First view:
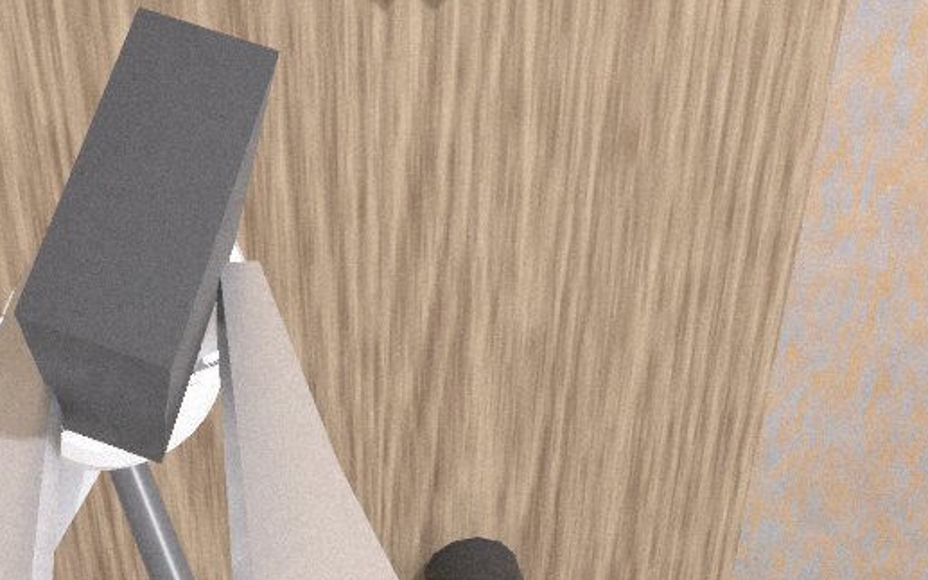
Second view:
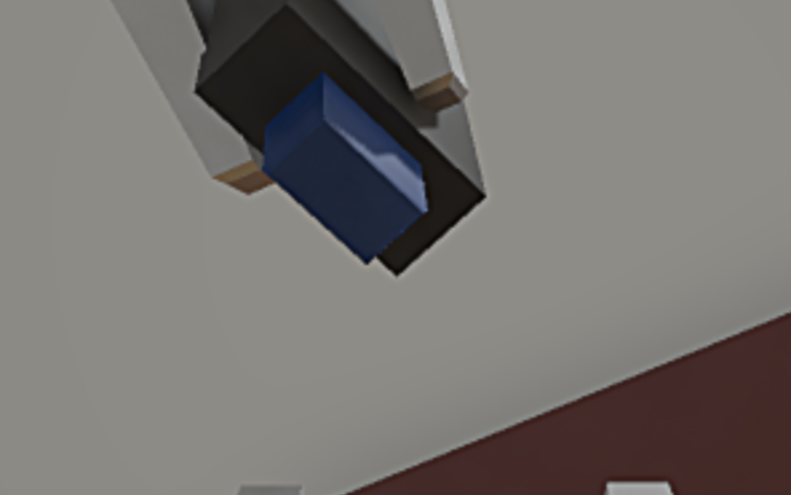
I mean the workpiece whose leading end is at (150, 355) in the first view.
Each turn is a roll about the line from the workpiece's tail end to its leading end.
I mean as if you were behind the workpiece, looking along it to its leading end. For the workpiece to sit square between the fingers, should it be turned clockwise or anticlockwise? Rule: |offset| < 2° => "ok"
anticlockwise
